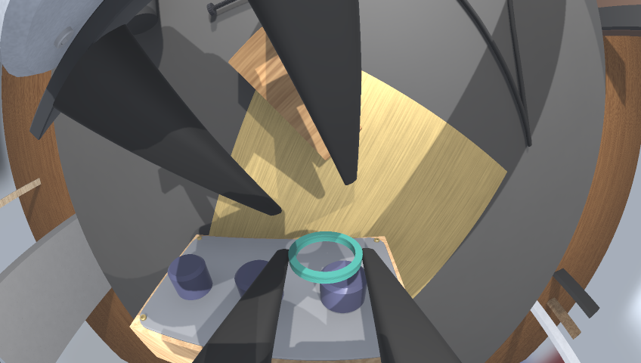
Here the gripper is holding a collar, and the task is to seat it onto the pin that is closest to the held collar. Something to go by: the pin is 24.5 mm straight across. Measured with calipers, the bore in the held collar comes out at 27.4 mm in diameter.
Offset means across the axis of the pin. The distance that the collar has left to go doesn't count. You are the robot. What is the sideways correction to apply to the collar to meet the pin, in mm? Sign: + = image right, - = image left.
+9 mm
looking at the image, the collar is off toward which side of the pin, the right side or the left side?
the left side
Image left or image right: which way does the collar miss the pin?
Image left
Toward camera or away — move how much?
2 mm away from the camera.
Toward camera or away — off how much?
2 mm toward the camera.
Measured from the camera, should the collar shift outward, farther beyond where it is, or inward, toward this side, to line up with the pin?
Outward
